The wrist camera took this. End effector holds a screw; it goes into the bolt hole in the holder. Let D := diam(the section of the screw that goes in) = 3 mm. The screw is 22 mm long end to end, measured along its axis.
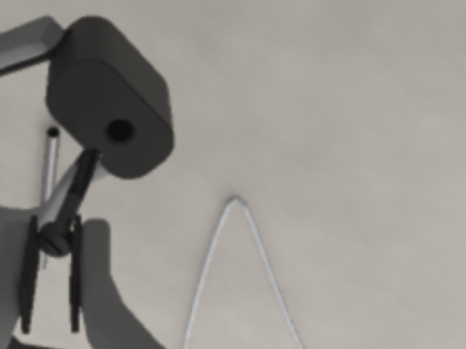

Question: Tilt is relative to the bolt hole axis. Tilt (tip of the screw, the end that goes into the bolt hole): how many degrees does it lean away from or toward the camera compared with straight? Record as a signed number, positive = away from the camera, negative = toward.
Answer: -12°
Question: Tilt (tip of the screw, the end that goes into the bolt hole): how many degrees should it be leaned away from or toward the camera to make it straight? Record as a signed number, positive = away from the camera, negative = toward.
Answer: 12°
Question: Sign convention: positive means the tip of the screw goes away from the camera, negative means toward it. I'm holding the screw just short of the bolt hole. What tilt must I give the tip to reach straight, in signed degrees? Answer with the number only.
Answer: 12
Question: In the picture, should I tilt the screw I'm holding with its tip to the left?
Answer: Yes
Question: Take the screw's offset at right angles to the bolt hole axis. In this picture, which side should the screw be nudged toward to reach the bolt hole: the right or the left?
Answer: It should be nudged toward the right.
